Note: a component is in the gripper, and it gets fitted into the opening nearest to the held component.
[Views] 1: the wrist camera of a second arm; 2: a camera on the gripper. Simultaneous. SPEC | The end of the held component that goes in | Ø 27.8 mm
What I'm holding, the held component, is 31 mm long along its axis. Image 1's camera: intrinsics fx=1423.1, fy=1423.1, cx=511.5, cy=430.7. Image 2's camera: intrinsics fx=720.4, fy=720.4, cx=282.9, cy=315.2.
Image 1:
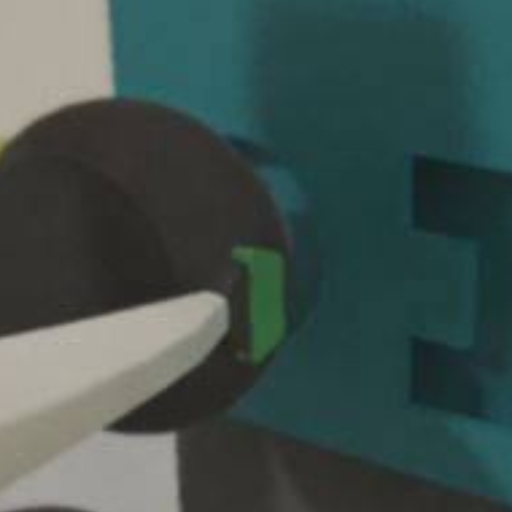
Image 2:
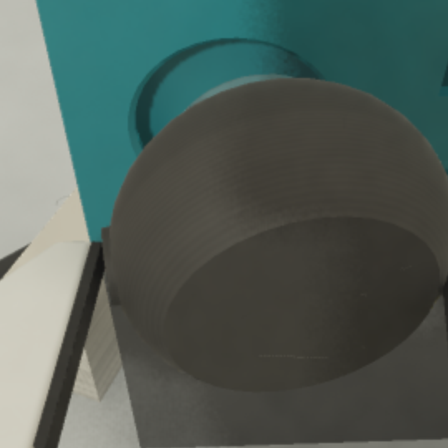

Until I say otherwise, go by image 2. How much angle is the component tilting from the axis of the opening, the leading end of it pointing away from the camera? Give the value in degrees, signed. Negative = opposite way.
0

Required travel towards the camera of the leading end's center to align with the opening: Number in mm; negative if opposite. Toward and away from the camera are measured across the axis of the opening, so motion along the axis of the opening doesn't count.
-2.6

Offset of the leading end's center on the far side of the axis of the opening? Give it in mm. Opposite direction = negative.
-2.6

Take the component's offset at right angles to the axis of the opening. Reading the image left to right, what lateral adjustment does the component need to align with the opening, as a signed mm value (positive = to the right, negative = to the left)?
-3.0 mm

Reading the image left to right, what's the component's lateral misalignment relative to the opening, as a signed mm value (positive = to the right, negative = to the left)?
+3.0 mm

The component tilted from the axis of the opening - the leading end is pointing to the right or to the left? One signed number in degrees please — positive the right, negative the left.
-9
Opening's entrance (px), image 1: (239, 244)
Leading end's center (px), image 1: (216, 239)
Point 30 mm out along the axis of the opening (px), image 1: (83, 288)
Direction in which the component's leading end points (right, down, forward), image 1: [0.42, -0.33, 0.84]
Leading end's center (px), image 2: (256, 152)
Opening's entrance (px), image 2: (235, 132)
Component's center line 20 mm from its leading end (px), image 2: (285, 252)
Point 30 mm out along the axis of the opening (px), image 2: (242, 282)
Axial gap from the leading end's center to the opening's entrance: 7.7 mm
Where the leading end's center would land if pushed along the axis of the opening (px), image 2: (253, 118)
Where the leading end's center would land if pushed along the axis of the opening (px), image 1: (252, 229)
